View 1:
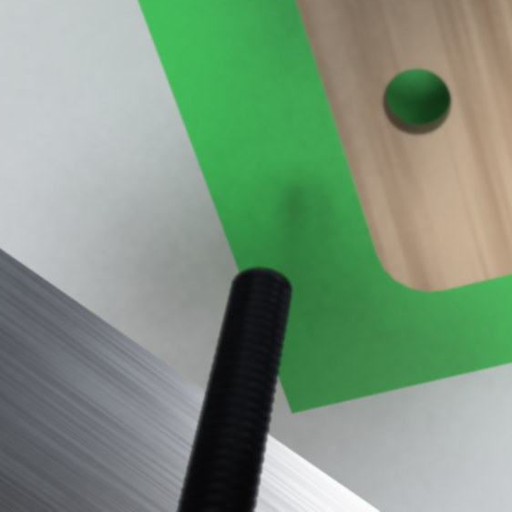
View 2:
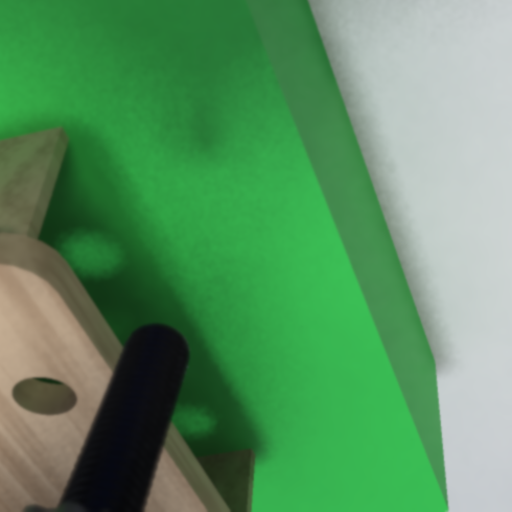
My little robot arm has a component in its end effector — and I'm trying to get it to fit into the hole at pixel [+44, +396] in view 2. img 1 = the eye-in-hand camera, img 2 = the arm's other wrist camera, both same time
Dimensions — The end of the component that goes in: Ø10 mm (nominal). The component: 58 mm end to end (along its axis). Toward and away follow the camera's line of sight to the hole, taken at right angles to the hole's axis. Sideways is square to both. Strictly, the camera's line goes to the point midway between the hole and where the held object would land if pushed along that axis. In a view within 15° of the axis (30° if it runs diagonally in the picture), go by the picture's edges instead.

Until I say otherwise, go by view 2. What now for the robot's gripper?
Swing the component's tail end 7° right and 20° to the far side, pivoting on its leading end. Shift the component 16.0 mm left and 33.6 mm to the far side. Then guide it straight in.
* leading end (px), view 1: (262, 286)
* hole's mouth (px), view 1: (417, 102)
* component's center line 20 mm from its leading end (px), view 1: (241, 389)
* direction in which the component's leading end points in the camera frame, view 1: [-0.01, -0.62, 0.78]
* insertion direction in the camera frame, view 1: [0.01, -0.30, 0.95]
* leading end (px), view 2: (158, 350)
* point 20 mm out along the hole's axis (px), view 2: (16, 503)
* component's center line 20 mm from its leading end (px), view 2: (128, 433)
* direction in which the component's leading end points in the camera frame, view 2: [0.01, -0.31, 0.95]
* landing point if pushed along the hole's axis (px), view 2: (168, 290)
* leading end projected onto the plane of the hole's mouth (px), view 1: (276, 256)

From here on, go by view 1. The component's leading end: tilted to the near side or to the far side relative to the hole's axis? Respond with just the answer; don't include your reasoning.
near side

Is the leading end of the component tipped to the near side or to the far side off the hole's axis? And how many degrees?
19° to the near side

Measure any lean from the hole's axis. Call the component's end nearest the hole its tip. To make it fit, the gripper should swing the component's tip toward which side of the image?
Right

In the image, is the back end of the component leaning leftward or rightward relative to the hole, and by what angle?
Rightward, 8°

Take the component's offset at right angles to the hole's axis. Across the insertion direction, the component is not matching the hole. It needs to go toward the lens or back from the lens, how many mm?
Toward the lens, 34.8 mm.

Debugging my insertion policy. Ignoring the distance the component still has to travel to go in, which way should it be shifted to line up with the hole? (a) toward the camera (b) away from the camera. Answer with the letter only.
a
